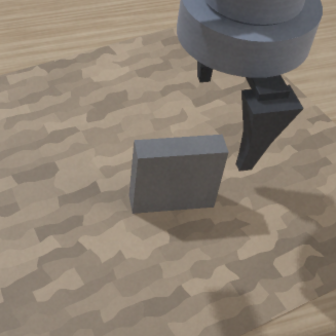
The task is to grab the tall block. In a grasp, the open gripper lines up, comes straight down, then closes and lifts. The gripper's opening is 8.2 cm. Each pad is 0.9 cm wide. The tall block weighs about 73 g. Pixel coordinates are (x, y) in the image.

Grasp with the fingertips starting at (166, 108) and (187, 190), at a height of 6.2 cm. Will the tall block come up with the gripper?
Yes
